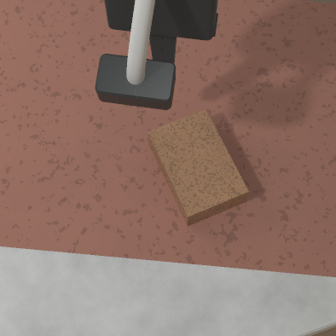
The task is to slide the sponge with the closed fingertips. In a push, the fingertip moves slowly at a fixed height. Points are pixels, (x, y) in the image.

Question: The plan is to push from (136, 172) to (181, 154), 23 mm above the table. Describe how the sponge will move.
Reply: It slides, and turns clockwise by about 20° (seen from above).
